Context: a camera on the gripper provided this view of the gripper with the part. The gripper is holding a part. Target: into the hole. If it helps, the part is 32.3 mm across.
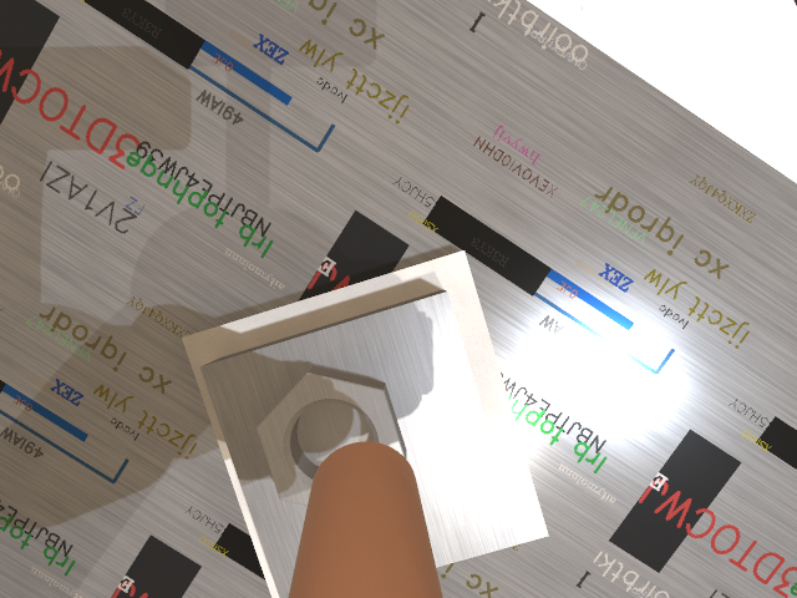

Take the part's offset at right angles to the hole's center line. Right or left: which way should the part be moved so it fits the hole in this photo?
left
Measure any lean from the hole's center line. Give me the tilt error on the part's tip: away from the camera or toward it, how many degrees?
Toward the camera, 2°
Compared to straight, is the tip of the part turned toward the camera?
Yes
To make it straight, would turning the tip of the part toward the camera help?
No
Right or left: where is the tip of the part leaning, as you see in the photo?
left
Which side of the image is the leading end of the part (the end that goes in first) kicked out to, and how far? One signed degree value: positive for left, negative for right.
7°
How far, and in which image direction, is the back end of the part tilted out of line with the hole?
7° to the right
